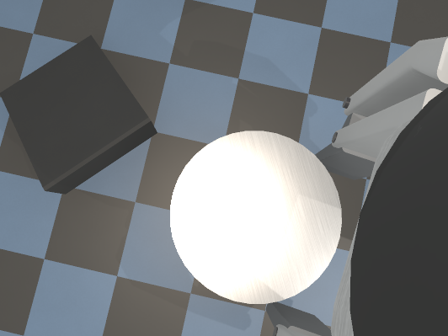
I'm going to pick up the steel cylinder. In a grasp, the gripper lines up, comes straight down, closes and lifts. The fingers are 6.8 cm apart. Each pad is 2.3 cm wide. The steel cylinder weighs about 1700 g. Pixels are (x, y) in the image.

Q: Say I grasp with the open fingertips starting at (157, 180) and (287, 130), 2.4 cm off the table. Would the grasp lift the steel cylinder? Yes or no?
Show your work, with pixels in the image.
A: Way in: clear.
The fingers overlap it by 3.5 cm from their tips.
They meet a corner or a slope.
That's too steep for friction to hold.
Answer: No
